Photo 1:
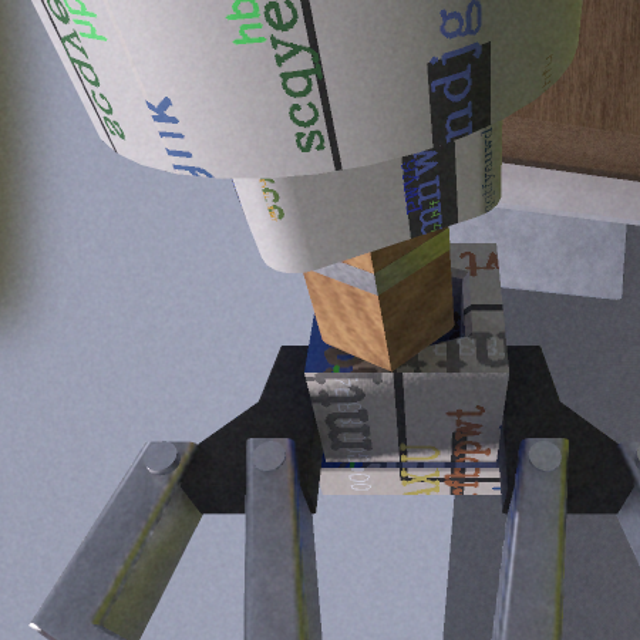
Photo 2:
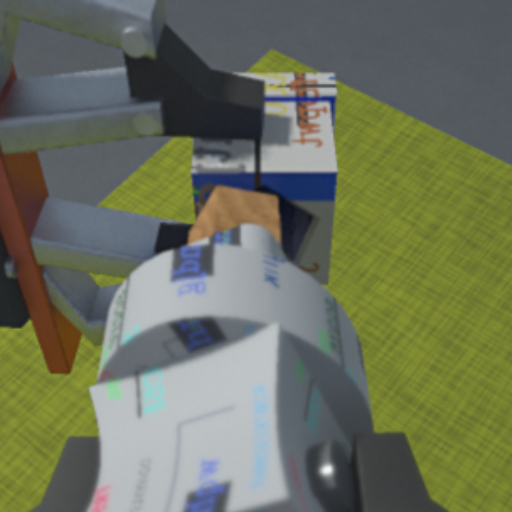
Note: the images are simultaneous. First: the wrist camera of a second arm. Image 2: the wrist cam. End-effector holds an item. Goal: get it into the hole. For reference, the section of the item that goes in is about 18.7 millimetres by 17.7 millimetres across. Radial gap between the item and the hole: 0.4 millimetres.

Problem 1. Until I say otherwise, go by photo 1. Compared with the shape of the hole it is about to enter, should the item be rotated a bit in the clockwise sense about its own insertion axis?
Yes
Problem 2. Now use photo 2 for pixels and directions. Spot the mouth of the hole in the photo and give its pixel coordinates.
(264, 232)
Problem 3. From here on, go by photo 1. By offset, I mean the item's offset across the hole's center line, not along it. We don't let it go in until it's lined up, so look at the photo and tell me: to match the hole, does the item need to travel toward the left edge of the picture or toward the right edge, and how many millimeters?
Toward the right edge, 3.3 mm
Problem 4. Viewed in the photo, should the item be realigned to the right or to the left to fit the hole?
Right
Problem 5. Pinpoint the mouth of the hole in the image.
(409, 301)
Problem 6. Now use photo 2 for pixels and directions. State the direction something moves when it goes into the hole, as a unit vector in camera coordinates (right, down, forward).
[-0.02, -0.79, 0.62]
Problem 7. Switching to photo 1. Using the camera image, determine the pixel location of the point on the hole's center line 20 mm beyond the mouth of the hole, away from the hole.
(404, 192)
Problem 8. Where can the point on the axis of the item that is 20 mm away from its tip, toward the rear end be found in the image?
(369, 210)
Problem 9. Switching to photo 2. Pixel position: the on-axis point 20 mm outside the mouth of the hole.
(266, 303)
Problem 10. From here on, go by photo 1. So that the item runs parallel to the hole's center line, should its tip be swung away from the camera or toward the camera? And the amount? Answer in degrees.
1° away
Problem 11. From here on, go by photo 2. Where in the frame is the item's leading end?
(239, 223)
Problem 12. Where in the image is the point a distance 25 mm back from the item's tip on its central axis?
(239, 308)
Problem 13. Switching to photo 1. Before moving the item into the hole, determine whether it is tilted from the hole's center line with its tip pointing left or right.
right
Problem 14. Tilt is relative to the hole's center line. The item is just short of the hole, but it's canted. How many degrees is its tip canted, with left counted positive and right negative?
-4°
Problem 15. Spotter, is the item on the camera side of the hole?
Yes
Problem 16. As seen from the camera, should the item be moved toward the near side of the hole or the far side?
far
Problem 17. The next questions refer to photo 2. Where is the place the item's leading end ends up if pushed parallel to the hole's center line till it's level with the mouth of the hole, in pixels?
(239, 221)
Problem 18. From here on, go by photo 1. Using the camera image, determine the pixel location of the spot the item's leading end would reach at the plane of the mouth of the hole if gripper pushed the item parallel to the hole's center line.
(388, 326)
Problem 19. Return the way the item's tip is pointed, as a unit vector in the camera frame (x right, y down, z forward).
[0.06, 0.66, 0.75]
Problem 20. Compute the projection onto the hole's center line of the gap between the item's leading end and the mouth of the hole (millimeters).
0.8
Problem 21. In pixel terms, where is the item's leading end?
(388, 322)
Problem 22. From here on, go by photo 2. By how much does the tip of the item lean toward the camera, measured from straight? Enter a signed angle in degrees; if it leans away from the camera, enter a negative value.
-4°
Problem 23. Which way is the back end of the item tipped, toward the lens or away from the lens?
Toward the lens
